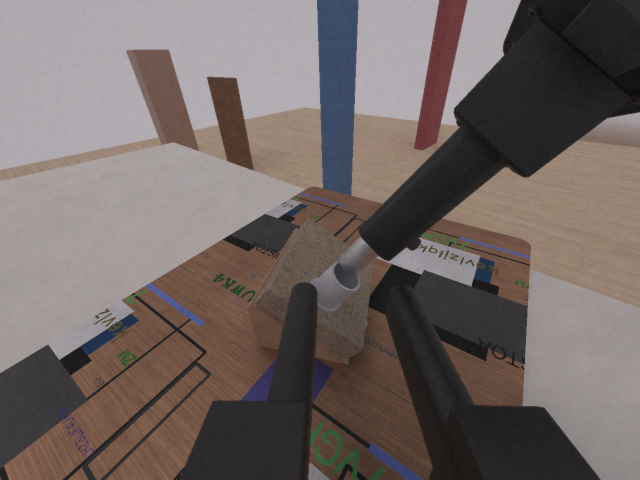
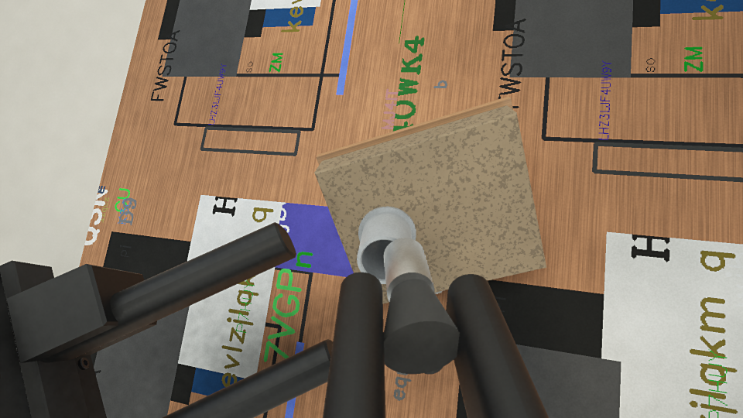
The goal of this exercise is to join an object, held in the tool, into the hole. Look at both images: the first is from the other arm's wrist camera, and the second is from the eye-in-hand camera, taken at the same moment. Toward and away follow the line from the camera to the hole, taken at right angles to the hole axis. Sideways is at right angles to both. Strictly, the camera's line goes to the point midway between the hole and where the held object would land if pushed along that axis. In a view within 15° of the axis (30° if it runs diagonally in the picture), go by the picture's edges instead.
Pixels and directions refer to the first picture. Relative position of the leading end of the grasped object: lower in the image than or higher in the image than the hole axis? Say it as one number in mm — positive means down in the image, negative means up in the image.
-3.9

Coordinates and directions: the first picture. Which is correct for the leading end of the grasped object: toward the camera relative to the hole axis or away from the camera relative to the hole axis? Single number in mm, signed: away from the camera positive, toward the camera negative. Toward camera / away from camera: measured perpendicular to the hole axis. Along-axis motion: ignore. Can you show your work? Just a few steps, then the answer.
The first picture: tip at (348, 265), hole at (346, 275)
The second picture: tip at (403, 255), hole at (384, 260)
Let g be the gap along the axis, d the offset away from the first picture's camera, and s the offset downward in the first picture
s ≈ -3.9 mm
In the first picture it looks 5.2 mm out along the axis: 0.79 g + 0.62 d + 0.01 s = 5.2
In the second picture it looks 7.3 mm across the axis (right is positive): 1.0 d + 0.01 s = 7.3
Solving: g = 0.9 mm, d = 7.3 mm
Answer: 7.3

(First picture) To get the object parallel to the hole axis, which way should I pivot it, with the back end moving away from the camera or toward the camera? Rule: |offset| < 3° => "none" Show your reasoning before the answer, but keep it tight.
If it were straight, the object would be seen about 54° from end-on
It's seen about 59° from end-on
Its back end leans 59 - 54 = 5° away from the camera, so its tip points toward the camera
Answer: toward

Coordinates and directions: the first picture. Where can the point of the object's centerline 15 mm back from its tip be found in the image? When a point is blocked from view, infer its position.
(363, 251)

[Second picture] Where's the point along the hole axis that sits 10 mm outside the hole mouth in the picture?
(382, 274)

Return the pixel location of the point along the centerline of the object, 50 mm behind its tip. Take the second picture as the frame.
(420, 344)

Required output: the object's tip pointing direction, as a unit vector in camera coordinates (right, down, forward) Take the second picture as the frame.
[-0.02, -0.39, 0.92]

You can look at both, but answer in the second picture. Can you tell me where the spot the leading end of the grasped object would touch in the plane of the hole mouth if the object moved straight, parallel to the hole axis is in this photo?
(403, 253)

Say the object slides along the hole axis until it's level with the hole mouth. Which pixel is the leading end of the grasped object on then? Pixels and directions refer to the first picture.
(347, 266)
